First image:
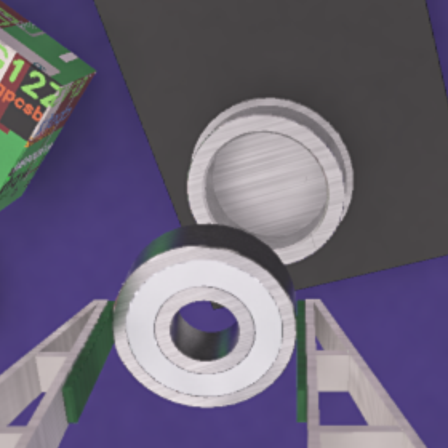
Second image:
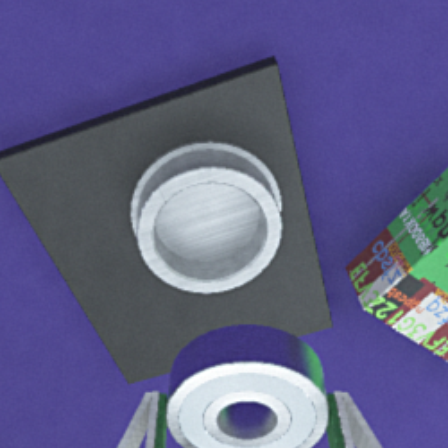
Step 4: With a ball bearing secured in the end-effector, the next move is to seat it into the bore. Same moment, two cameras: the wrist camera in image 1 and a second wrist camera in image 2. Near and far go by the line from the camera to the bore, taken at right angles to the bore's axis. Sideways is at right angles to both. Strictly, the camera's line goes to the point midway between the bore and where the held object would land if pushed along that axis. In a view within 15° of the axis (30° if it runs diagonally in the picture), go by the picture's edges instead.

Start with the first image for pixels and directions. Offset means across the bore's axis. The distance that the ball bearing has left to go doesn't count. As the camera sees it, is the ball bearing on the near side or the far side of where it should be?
the far side
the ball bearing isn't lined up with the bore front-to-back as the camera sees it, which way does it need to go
forward, toward the camera
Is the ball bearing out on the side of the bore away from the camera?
Yes
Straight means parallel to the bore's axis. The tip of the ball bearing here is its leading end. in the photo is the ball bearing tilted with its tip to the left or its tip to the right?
left
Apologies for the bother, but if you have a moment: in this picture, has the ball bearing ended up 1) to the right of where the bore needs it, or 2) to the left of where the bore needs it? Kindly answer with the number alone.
2
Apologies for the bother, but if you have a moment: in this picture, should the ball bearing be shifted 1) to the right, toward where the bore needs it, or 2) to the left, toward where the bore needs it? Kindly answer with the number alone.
1
